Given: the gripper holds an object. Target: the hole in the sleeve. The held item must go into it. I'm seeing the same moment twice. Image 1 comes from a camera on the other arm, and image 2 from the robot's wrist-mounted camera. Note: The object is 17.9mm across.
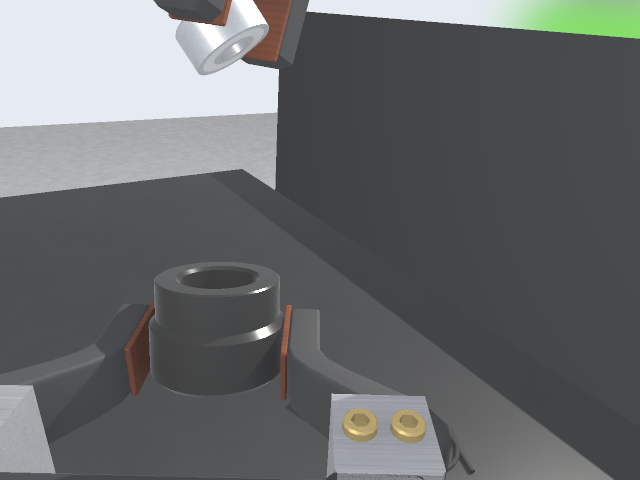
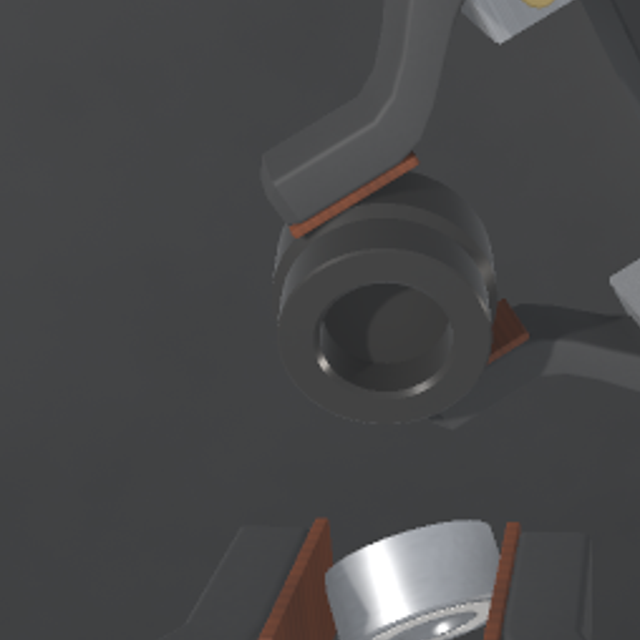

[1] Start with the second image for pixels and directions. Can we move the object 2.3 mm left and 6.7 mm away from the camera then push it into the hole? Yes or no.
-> No. Tilt the object's back end 15° left and 32° toward the camera, pivoting on its leading end. Then make that move, and push it straight in.
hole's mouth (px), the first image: (218, 276)
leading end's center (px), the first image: (233, 50)
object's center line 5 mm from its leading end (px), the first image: (220, 29)
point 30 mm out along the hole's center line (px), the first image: (217, 151)
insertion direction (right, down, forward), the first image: [-0.04, 0.98, 0.20]
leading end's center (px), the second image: (408, 555)
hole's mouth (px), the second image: (386, 342)
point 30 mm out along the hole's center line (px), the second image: (386, 476)
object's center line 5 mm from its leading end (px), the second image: (422, 600)
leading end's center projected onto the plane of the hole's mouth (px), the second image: (403, 301)
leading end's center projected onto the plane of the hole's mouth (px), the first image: (233, 283)
